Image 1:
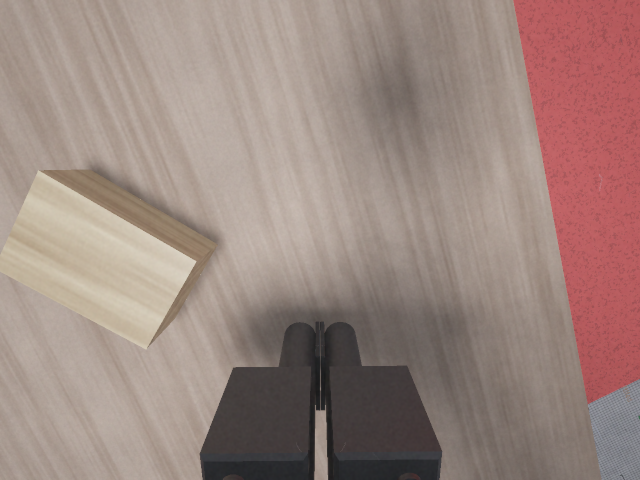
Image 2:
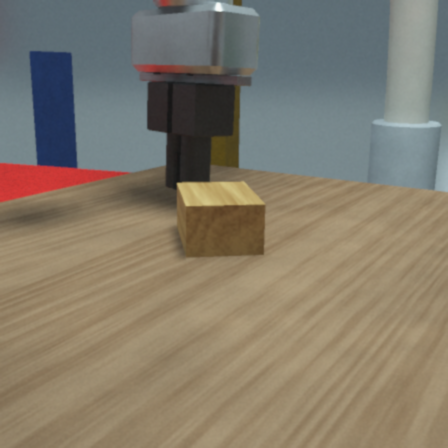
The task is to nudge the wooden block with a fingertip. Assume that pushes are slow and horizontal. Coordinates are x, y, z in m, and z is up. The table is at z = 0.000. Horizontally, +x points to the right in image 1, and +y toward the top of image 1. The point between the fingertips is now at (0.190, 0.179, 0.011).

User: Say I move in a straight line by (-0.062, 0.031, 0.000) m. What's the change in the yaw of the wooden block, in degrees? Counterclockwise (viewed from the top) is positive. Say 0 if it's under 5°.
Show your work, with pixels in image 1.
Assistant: The push goes from (320, 345) to (161, 272).
In image 1, it goes mostly left.
The center of mass is at (116, 255).
The push's line passes through the center of mass.
Pushing left, through the center of mass, slides it with almost no turn.
Answer: 0
